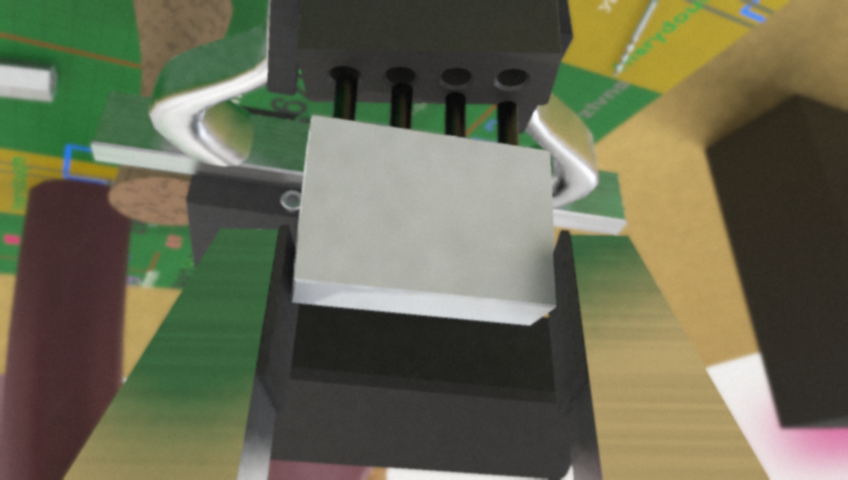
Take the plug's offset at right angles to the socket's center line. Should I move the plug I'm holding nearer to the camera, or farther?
I should move it nearer.
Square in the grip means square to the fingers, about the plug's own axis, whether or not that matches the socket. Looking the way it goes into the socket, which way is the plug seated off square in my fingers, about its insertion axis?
Clockwise
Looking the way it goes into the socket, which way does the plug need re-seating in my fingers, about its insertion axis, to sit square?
Counterclockwise
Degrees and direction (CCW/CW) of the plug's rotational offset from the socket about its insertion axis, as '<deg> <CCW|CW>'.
13.1 CW
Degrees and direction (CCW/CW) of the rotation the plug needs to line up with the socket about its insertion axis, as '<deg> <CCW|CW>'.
13.1 CCW
